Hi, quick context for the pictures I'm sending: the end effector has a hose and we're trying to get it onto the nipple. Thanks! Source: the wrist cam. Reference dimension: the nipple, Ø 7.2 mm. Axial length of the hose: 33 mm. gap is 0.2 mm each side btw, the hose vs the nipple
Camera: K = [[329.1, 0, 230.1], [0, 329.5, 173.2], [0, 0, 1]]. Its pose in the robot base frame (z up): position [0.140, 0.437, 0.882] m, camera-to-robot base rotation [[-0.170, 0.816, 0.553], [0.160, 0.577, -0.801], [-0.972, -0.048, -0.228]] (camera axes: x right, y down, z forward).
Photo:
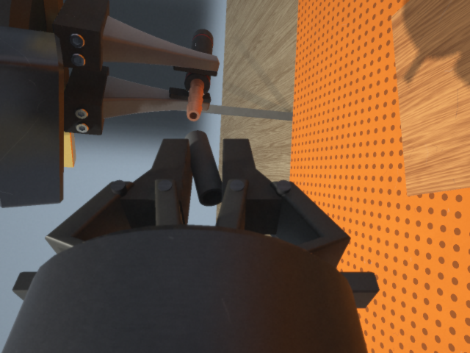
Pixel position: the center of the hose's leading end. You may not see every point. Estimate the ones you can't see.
(195, 139)
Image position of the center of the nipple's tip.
(193, 115)
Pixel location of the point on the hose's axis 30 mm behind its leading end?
(210, 190)
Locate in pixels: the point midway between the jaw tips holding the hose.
(207, 158)
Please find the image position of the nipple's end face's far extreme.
(192, 121)
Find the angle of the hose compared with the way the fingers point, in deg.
15 degrees
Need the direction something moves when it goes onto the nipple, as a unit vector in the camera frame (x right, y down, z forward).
[-0.01, -0.68, 0.73]
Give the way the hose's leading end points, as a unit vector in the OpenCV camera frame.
[-0.25, -0.72, 0.65]
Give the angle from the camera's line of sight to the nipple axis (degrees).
33 degrees
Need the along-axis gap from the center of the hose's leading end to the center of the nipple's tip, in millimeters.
10.7 mm
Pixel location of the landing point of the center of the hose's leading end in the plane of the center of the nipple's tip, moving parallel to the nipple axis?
(197, 124)
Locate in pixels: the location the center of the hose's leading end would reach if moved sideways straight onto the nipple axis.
(191, 129)
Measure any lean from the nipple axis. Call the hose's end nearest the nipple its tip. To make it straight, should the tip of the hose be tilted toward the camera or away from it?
The tip should be tilted 2° away from the camera.
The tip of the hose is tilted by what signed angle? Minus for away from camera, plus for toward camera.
+2°
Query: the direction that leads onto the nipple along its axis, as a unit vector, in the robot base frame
[-0.15, -0.98, -0.12]
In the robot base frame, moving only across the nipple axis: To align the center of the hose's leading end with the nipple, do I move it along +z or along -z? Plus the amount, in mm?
+z, 2.3 mm
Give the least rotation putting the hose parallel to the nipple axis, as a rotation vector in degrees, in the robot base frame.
[14, -2, 2]
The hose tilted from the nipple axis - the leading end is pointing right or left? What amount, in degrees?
Left, 14 degrees
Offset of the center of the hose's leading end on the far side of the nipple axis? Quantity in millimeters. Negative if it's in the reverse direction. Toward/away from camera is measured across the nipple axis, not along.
4.5
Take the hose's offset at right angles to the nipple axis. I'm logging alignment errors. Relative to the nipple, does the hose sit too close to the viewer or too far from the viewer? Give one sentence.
It sits too far from the viewer.
